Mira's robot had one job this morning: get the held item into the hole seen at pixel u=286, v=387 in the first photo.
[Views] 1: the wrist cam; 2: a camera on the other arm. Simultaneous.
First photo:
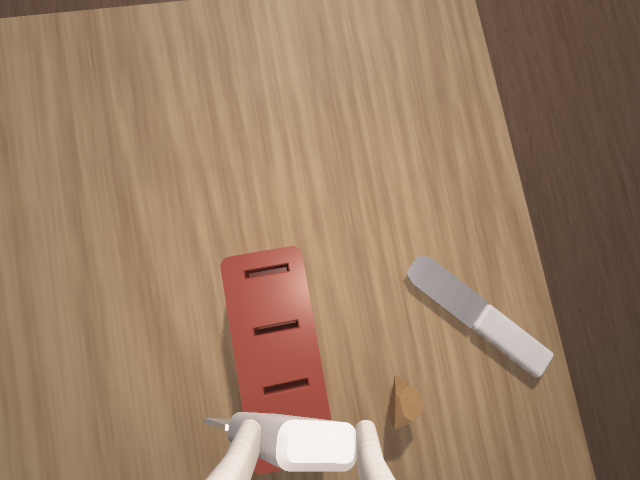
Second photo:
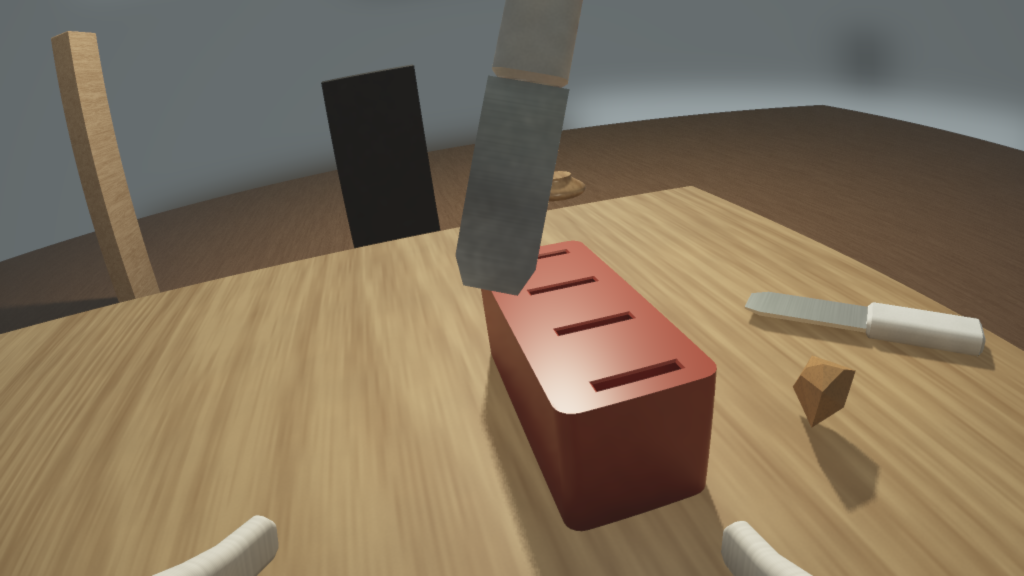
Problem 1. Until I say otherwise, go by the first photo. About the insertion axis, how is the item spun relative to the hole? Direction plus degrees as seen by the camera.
CW 18°

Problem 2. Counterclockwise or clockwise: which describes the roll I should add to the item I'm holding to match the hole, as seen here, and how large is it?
Counterclockwise, 18°.

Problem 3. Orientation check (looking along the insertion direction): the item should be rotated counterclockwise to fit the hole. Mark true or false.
True

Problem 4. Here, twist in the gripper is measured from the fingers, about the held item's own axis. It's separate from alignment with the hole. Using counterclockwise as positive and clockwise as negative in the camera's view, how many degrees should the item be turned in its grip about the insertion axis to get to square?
+3°

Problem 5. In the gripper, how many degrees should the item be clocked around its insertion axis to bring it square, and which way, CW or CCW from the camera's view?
3° CCW

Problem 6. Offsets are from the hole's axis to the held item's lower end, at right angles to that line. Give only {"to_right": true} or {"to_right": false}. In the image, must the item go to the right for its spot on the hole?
{"to_right": true}

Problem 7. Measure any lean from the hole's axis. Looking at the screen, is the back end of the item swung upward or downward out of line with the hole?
upward

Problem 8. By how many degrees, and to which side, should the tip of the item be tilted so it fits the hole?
18° to the right

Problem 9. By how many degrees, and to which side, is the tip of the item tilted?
18° to the left

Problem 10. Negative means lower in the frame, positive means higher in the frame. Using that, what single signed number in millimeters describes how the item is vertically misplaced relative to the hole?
-10 mm

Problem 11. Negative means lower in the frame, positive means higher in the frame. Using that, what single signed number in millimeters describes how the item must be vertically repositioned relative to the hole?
+10 mm
